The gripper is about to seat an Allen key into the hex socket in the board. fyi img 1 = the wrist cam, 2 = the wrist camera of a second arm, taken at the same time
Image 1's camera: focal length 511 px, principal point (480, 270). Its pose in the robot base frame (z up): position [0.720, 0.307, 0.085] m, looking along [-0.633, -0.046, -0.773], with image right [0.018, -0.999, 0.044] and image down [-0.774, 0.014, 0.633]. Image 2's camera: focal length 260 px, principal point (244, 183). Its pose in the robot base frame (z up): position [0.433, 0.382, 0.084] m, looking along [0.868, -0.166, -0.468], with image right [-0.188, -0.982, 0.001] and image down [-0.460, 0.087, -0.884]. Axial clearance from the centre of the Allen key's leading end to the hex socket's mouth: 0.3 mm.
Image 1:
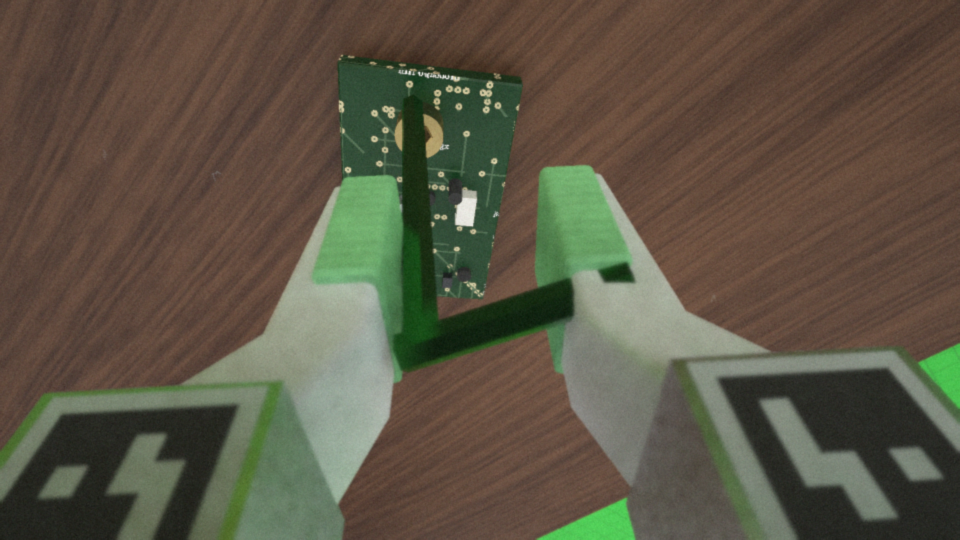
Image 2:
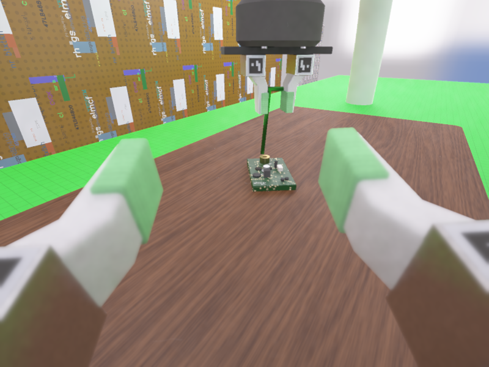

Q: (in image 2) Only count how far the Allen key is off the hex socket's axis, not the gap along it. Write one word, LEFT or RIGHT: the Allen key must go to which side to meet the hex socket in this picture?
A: RIGHT
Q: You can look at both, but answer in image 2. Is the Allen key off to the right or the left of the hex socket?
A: It's off to the left.
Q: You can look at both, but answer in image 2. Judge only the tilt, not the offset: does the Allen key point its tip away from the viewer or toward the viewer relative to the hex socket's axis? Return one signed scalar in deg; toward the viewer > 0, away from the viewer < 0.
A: 0
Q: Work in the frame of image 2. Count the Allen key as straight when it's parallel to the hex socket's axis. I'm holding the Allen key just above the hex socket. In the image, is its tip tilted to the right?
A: No
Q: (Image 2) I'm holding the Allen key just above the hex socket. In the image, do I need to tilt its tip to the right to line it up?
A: Yes
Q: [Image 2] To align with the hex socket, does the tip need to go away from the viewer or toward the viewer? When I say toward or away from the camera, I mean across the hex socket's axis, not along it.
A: Toward
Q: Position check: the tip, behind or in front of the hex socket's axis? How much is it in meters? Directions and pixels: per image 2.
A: 0.0065 m behind
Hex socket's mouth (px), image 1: (419, 136)
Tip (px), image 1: (412, 104)
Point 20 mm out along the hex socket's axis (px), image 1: (413, 184)
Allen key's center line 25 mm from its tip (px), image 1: (414, 164)
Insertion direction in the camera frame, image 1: [-0.04, -0.63, 0.77]
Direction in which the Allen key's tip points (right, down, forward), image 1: [-0.11, -0.64, 0.76]
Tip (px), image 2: (262, 153)
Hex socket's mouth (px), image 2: (264, 156)
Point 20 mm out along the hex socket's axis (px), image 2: (265, 137)
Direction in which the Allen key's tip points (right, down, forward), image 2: [-0.07, 0.88, 0.47]
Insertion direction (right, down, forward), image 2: [0.00, 0.88, 0.47]
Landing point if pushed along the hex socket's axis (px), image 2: (262, 154)
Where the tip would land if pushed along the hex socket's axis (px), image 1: (412, 104)
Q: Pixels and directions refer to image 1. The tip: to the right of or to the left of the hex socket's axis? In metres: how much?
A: 0.0022 m left
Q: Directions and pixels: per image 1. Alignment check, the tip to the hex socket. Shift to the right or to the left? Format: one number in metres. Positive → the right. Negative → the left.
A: 0.0022
